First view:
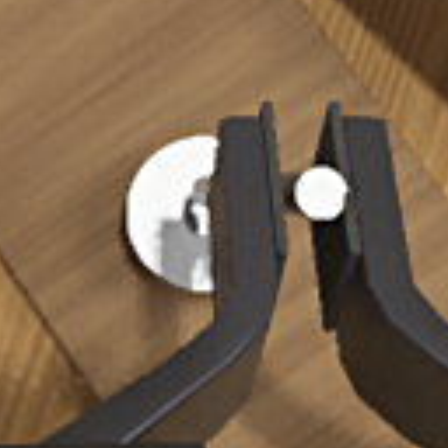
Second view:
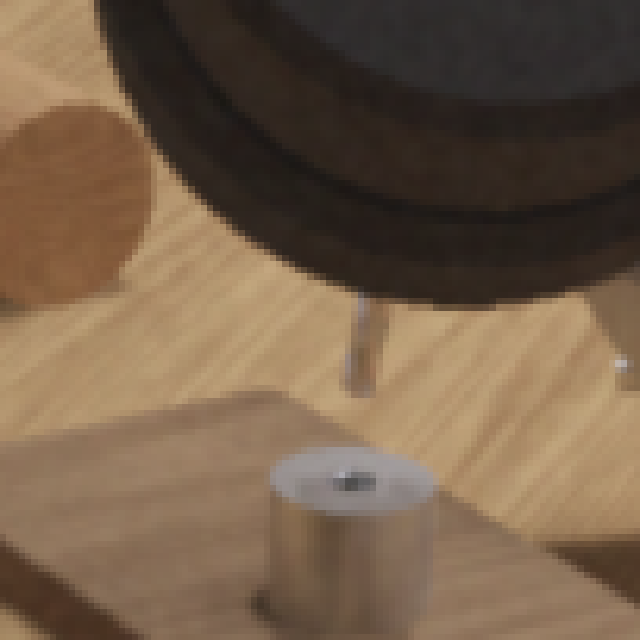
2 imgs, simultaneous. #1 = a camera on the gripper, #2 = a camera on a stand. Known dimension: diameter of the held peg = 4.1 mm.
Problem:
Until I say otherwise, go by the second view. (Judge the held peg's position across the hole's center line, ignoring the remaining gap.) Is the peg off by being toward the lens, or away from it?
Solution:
Away from the lens, 2.6 mm.
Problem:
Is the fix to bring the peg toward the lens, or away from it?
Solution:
Toward the lens, 2.6 mm.
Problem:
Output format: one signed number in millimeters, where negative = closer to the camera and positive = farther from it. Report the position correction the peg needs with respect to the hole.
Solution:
-2.6
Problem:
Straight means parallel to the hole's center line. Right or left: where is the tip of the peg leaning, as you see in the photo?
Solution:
left
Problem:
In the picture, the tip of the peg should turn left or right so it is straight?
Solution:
right
